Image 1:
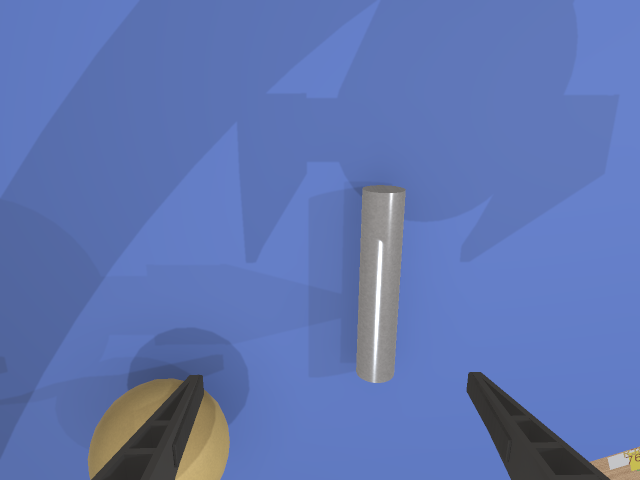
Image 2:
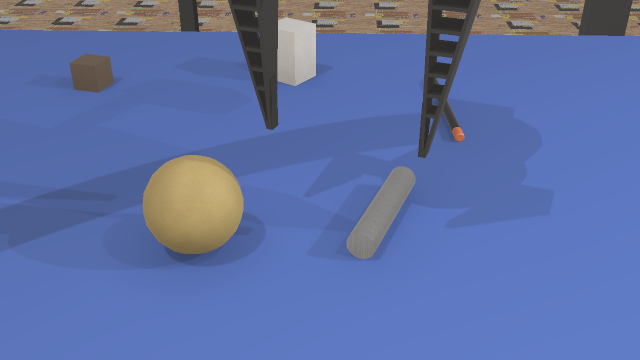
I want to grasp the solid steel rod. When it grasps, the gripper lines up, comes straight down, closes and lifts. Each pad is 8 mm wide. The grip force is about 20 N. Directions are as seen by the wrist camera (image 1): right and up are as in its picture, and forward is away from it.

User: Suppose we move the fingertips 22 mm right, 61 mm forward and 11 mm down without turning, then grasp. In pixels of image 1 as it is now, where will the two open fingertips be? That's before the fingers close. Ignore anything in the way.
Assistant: [280, 366] and [471, 364]

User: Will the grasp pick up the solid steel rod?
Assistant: Yes
